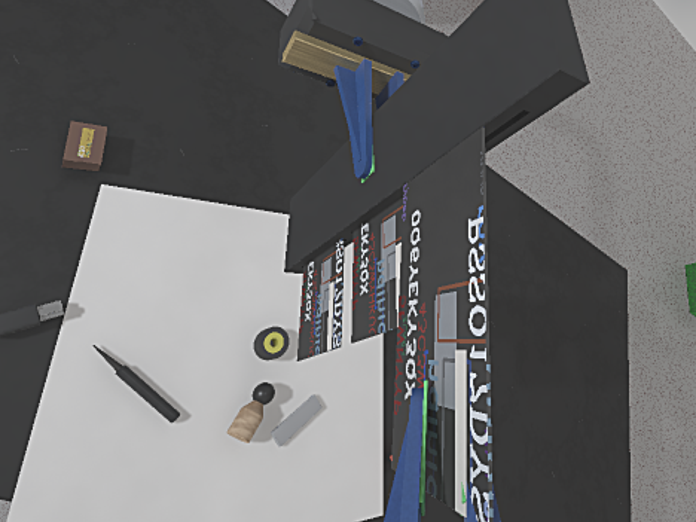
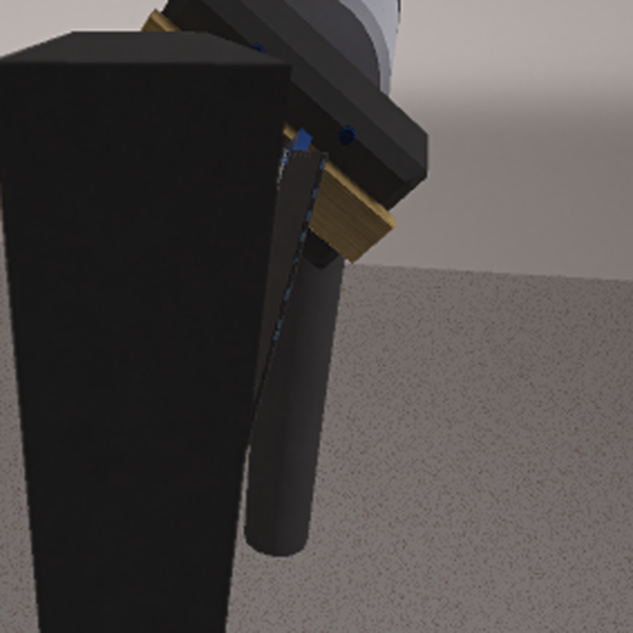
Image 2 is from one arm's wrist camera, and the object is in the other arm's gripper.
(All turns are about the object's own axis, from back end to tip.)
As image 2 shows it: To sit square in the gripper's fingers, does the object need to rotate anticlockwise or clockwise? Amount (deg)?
Clockwise, 26.3°
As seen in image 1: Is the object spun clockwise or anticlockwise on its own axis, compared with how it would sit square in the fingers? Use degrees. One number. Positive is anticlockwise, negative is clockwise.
-26.3
